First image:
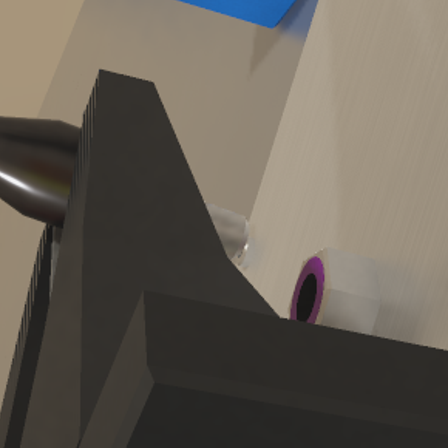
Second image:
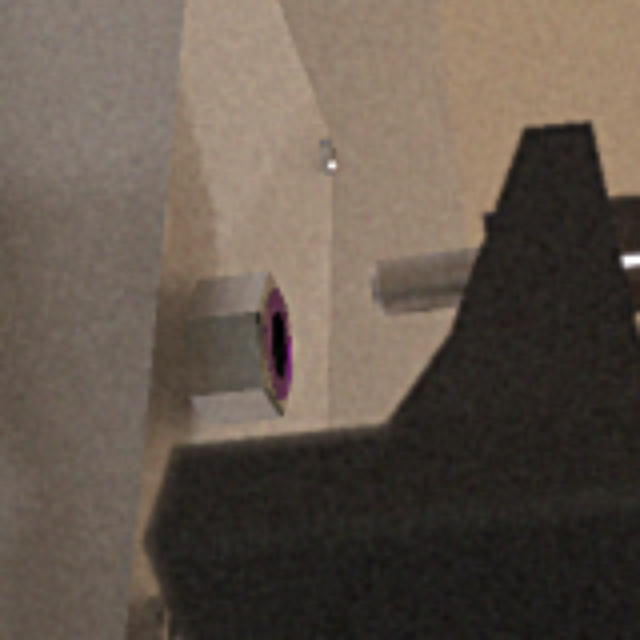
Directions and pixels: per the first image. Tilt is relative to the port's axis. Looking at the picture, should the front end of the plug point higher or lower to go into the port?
higher

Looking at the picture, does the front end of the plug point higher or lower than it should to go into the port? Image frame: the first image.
lower

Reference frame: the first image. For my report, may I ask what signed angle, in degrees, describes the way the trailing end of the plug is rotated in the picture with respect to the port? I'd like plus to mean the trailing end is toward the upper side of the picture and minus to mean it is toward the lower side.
+5°

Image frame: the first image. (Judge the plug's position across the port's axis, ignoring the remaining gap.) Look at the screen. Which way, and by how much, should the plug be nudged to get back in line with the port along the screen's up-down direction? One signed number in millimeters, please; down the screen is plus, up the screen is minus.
+5 mm

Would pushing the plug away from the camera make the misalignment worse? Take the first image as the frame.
Yes

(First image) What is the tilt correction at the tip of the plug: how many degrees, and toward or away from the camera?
3° away from the camera
